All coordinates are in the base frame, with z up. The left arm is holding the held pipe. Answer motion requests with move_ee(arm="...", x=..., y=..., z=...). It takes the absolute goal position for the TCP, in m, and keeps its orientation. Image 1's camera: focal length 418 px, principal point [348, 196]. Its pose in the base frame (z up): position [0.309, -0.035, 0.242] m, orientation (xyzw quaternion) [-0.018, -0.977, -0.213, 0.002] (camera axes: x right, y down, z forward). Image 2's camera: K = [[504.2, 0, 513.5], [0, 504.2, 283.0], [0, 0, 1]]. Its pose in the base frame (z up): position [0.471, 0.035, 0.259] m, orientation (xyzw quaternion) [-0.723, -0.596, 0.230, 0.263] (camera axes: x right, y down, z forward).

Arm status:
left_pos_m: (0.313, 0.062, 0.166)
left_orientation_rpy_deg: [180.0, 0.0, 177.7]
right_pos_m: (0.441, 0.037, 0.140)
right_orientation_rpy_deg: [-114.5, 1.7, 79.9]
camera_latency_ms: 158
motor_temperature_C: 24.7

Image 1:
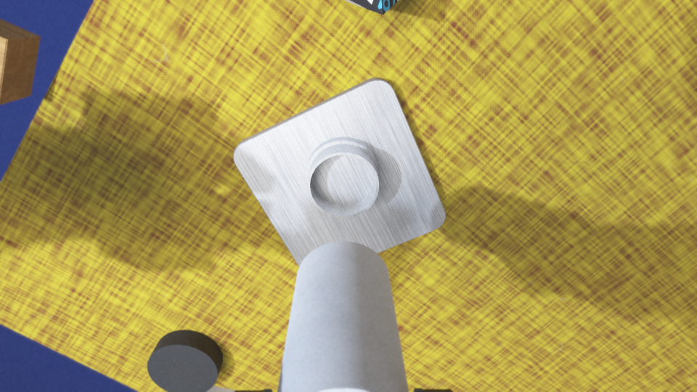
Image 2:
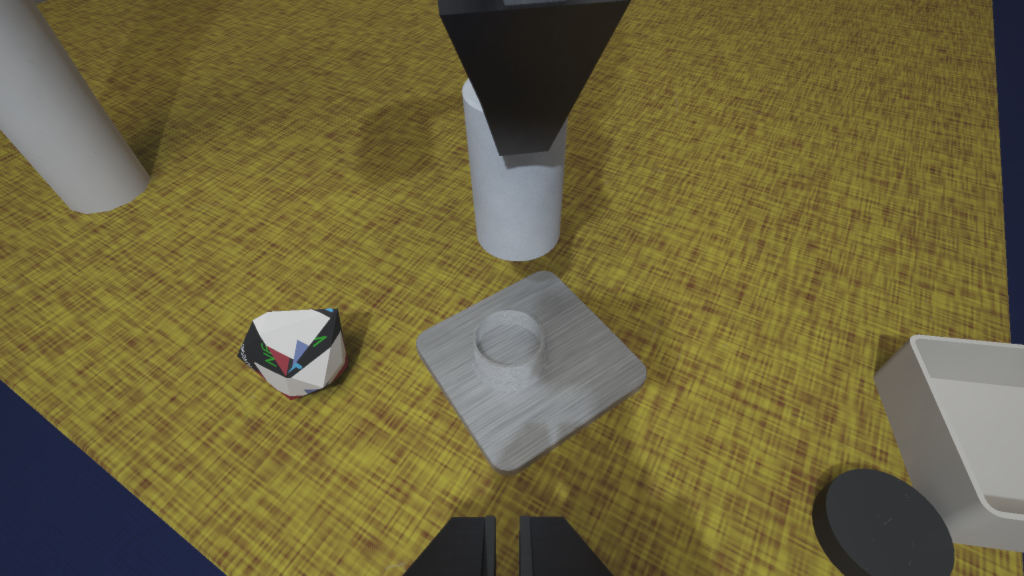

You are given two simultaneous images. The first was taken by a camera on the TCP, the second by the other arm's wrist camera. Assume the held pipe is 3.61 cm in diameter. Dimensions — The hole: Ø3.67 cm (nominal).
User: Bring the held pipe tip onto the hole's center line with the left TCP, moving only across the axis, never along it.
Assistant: move_ee(arm="left", x=0.313, y=0.056, z=0.166)
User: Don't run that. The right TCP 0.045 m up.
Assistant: move_ee(arm="right", x=0.441, y=0.037, z=0.185)
